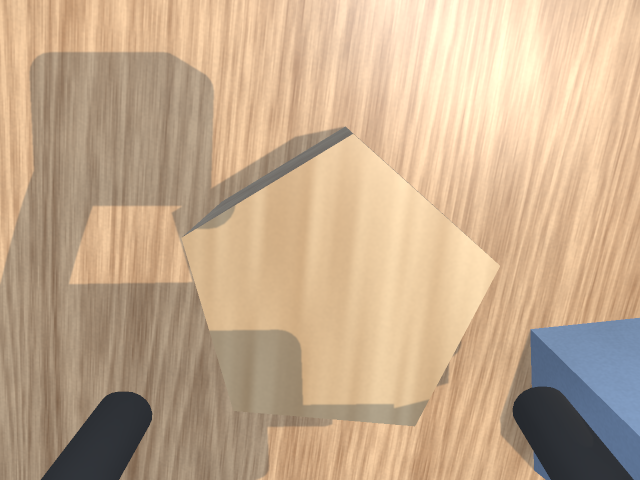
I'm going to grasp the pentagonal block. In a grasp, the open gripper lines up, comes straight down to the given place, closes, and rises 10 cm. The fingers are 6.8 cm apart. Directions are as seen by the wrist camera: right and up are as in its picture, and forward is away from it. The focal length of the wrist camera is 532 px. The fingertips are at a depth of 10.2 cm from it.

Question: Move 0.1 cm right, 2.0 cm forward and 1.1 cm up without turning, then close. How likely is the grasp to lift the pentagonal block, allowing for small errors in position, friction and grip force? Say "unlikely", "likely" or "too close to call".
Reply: likely
